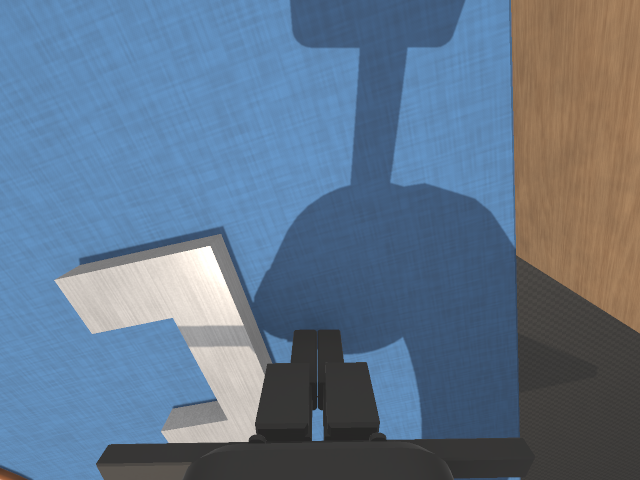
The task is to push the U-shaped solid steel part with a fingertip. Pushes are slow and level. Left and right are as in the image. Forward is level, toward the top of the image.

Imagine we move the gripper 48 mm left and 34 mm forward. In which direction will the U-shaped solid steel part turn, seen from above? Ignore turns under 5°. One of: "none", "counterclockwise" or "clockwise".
counterclockwise
